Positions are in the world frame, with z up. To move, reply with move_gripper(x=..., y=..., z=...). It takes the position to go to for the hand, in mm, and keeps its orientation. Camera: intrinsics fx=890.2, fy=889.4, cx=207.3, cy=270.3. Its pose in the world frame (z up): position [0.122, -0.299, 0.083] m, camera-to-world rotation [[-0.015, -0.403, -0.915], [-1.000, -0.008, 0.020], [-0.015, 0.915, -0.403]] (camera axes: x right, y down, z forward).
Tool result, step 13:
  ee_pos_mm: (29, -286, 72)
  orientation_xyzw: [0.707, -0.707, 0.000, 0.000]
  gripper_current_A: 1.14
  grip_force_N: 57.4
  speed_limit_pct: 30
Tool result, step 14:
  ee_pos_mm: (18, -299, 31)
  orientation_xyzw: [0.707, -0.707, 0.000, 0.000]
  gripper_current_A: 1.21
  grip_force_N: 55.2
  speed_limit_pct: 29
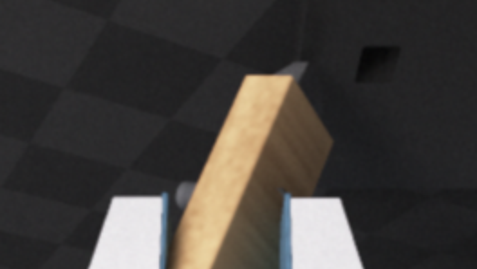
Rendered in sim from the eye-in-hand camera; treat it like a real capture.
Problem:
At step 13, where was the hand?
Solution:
(29, -286, 72)
